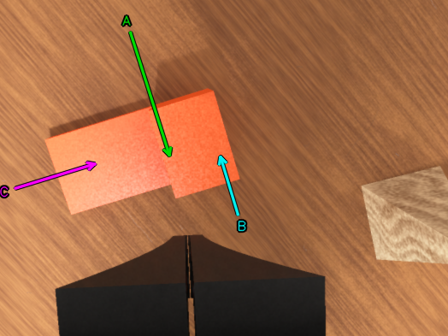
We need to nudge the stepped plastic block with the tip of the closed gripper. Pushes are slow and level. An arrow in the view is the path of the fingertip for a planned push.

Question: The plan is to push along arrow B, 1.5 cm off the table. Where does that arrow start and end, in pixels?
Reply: From (237, 214) to (220, 156)

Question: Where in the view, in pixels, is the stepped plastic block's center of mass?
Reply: (165, 146)

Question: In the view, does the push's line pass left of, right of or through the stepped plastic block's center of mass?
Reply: Right of it

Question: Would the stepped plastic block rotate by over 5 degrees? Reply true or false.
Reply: true
